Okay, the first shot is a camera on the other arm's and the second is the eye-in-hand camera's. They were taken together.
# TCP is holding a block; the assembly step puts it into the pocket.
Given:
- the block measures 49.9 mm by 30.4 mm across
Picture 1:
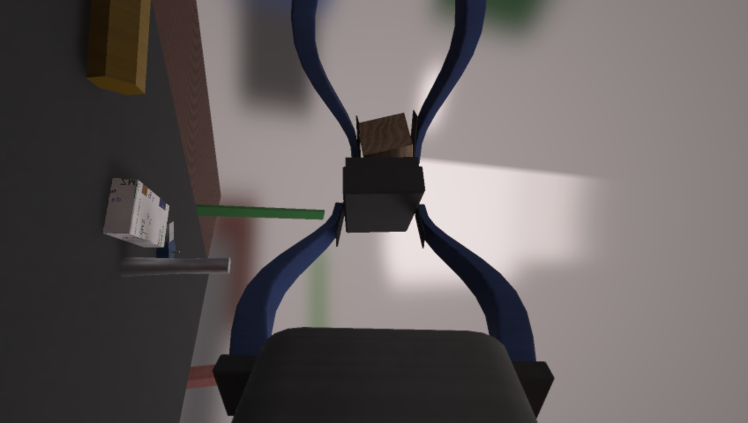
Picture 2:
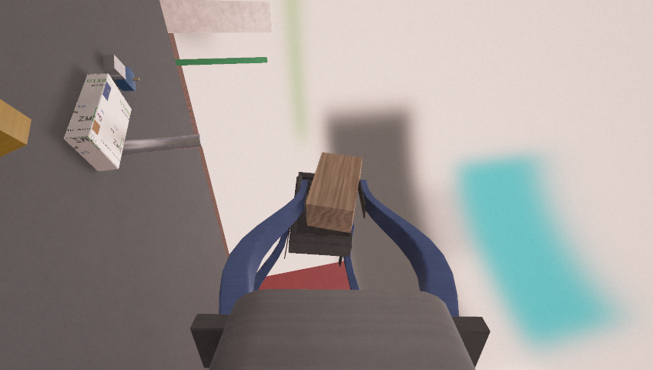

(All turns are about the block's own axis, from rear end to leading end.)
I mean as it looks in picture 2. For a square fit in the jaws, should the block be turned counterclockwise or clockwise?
Counterclockwise

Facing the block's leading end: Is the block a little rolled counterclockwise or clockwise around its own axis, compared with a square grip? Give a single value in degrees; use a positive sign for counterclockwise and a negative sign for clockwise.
11

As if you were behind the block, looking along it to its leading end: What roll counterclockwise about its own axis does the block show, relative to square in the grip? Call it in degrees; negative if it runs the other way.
-11

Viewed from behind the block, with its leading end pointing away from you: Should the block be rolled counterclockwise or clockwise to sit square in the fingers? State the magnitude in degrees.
Counterclockwise, 11°
